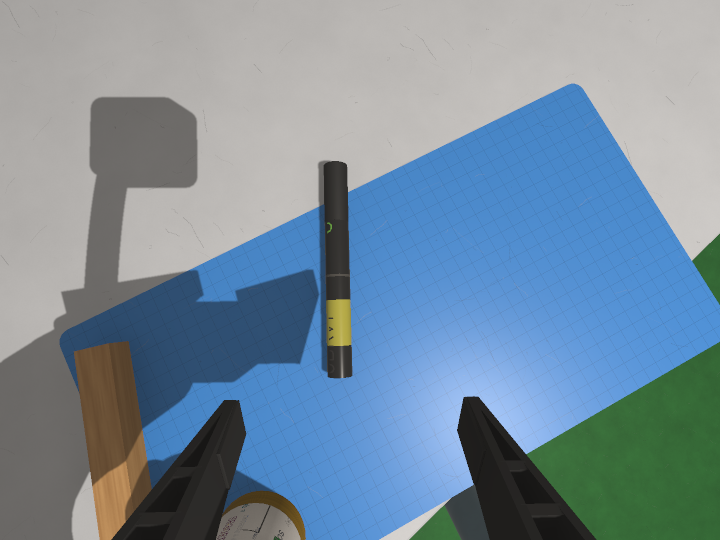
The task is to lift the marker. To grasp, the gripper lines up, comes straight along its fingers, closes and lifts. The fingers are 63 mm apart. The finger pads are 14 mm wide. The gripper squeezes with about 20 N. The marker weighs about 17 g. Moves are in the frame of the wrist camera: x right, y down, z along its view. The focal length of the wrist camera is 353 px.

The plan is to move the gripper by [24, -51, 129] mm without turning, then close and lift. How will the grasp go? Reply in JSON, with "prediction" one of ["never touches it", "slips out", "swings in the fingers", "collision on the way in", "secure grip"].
{"prediction": "collision on the way in"}

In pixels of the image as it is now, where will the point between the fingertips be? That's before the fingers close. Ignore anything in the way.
[393, 256]

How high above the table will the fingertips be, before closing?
12 mm
